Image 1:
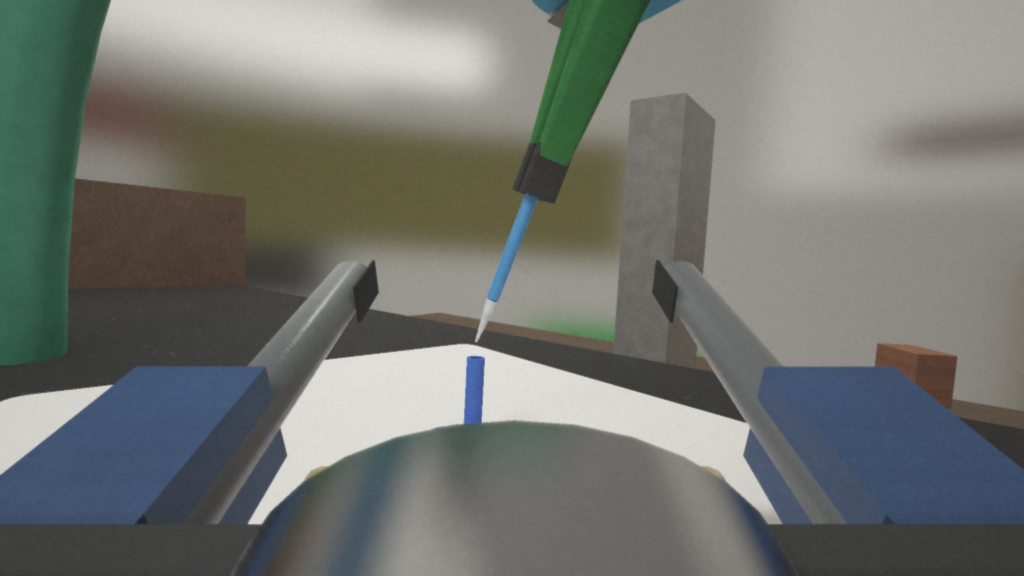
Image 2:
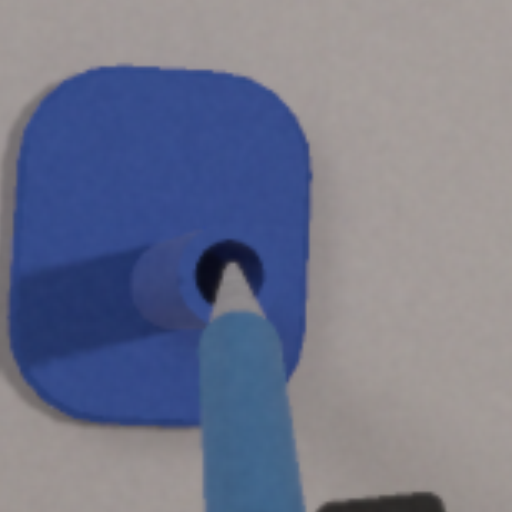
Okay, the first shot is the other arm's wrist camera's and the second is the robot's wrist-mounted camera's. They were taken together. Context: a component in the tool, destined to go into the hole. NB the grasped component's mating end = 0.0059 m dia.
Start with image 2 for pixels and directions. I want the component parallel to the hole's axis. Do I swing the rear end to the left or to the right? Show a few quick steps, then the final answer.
Tip at (232, 268)
50 mm back along its center line: (249, 457)
If it were straight, that would be at (334, 249)
The difference has a component of 79.1 px to the left
At about 13.96 px/mm, that's 79.1 / 13.96 = 5.7 mm
Its rear end leans asin(5.7 / 50) = 7° that way, so its tip points to the right
=> Right
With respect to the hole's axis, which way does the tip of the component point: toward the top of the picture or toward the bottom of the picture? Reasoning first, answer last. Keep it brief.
Tip at (232, 268)
50 mm back along its center line: (249, 457)
If it were straight, that would be at (334, 249)
The difference has a component of 208.3 px toward the bottom of the picture
At about 14.38 px/mm, that's 208.3 / 14.38 = 14.5 mm
Its rear end leans asin(14.5 / 50) = 17° that way, so its tip points toward the top of the picture
=> Up
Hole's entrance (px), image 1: (475, 357)
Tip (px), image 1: (476, 341)
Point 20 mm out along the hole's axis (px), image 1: (477, 320)
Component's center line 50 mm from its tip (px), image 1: (509, 253)
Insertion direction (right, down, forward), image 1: [-0.05, 1.00, 0.07]
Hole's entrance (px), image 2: (229, 275)
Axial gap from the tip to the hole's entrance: 8.8 mm
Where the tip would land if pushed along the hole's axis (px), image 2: (218, 271)
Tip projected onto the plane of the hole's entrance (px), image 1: (475, 358)
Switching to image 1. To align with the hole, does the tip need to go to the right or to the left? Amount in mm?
Right, 0.2 mm
